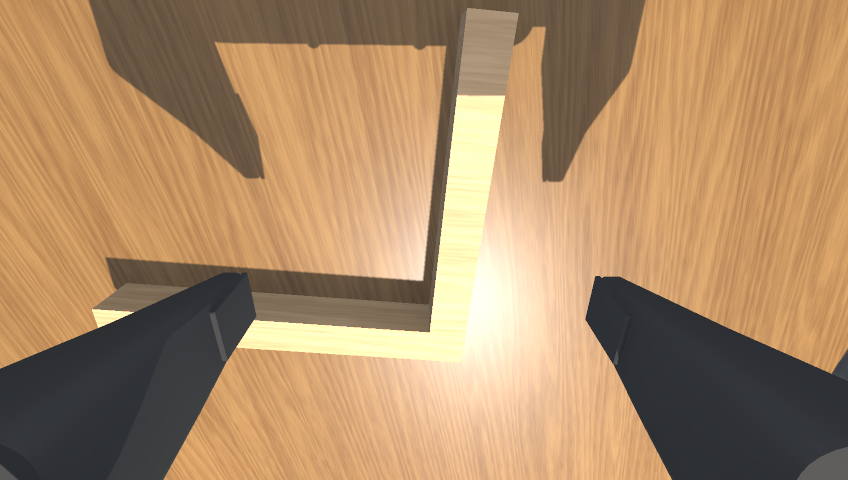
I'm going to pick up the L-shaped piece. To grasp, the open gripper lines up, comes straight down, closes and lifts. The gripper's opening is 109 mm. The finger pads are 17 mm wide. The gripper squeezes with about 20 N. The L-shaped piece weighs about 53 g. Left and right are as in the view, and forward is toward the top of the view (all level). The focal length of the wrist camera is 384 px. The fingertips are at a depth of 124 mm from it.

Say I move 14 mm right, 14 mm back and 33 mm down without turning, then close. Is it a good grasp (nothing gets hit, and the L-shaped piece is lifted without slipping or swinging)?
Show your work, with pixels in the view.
Open fingertips: (324, 278) and (586, 281)
Their height above the table: 15 mm
Way in: clear.
The fingers overlap it by 6 mm from their tips.
Width at the pads: 16 mm
Once gripped, the pads press on it head-on.
Weight: about 53 g
Center of mass: (359, 270), 40 mm horizontally from the middle of where it's gripped
The pads can hold that.
Answer: Yes

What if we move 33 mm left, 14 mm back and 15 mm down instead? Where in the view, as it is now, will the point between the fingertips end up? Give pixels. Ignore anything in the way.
(334, 306)

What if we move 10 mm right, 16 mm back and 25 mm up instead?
(456, 392)
